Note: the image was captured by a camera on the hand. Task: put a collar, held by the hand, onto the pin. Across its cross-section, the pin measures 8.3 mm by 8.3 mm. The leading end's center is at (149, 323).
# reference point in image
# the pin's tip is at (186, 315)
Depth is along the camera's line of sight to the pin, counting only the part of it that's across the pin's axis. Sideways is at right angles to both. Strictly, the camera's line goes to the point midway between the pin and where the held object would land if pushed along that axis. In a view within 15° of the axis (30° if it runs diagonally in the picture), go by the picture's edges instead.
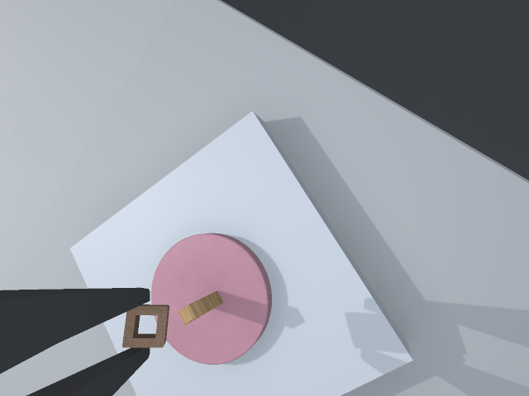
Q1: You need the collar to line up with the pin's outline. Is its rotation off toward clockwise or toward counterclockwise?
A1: It's off toward clockwise.
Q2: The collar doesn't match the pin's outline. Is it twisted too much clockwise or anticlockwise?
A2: clockwise
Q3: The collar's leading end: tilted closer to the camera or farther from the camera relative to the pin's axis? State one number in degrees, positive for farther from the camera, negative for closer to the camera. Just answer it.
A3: 31.3
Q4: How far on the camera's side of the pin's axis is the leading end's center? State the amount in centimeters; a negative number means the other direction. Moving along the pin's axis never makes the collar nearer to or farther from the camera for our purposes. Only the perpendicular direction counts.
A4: -0.03
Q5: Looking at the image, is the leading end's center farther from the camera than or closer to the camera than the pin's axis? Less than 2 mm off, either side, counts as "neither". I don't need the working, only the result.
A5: neither
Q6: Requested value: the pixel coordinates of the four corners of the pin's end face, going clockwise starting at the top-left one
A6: (178, 312), (188, 305), (194, 317), (184, 324)
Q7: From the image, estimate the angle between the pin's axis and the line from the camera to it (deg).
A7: 33.3 deg
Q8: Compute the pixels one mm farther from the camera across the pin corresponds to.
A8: 1.7
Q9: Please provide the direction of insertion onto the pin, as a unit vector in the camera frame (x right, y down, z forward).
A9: [0.29, 0.06, 0.95]
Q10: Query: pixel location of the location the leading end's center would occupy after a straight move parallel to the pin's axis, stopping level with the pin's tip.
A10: (182, 307)
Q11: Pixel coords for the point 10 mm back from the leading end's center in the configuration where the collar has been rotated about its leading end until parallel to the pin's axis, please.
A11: (134, 330)
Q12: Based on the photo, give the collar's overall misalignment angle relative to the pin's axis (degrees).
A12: 31.4 deg
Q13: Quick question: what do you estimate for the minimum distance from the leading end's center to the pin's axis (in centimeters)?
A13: 0.45 cm
